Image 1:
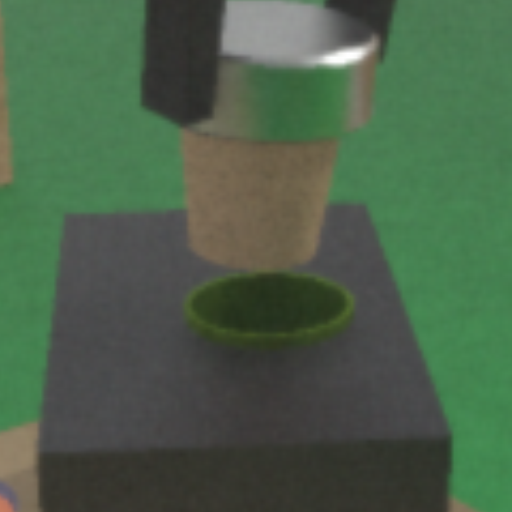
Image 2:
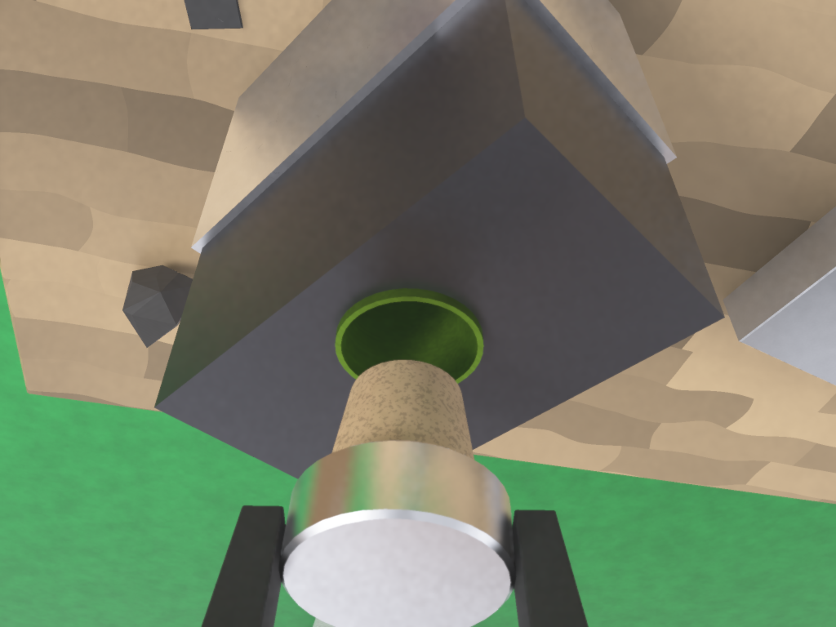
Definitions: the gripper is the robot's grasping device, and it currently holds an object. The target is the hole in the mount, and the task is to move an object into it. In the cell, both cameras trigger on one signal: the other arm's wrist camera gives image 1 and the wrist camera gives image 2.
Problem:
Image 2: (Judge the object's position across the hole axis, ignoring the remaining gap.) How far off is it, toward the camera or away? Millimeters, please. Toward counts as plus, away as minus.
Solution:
-4.4 mm

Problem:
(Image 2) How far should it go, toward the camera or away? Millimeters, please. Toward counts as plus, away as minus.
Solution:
+4.4 mm

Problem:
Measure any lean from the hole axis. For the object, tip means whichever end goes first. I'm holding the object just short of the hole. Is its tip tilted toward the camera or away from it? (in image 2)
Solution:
Away from the camera.
